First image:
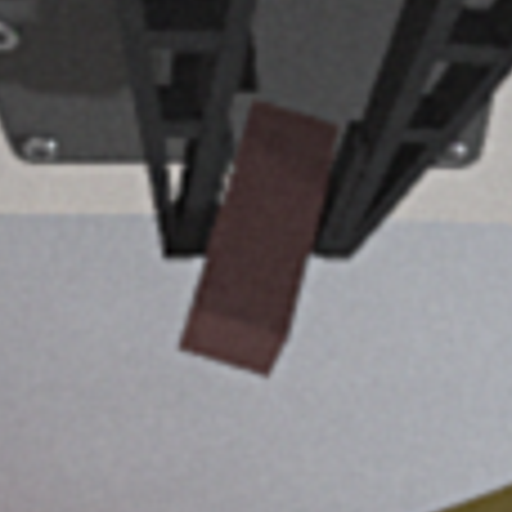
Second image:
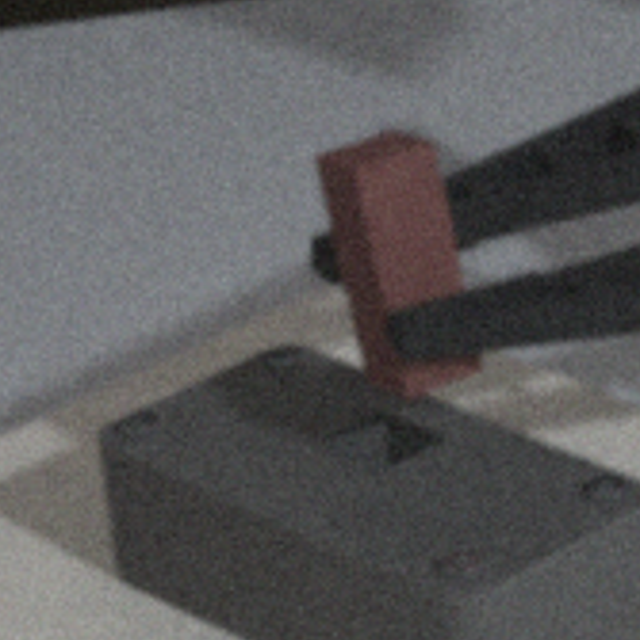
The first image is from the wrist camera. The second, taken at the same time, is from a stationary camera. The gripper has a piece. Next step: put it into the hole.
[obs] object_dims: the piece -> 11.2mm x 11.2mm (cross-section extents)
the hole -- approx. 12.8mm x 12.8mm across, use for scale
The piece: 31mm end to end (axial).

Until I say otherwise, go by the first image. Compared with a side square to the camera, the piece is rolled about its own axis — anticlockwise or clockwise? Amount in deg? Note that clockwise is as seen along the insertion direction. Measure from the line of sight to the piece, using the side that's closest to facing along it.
Clockwise, 3°

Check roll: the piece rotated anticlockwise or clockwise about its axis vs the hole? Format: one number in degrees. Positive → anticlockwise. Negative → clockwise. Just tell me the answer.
-13

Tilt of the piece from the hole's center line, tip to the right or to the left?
Right

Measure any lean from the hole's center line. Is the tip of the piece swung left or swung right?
It's swung right.
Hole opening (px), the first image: (209, 62)
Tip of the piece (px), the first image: (287, 137)
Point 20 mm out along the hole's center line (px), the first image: (200, 177)
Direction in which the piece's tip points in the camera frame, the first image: [0.32, -0.87, 0.37]
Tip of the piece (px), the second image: (424, 376)
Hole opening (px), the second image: (379, 441)
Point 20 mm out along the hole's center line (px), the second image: (365, 304)
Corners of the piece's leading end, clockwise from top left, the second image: (366, 382), (441, 354), (483, 370), (407, 399)
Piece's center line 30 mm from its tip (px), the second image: (374, 154)
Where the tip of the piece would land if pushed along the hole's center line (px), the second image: (433, 466)
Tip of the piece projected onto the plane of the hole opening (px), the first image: (288, 64)

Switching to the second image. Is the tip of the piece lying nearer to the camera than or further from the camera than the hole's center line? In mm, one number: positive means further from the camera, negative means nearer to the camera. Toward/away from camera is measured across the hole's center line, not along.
-8

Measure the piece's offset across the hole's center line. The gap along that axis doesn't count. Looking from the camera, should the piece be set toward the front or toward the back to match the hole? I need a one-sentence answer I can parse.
It should be set toward the back.
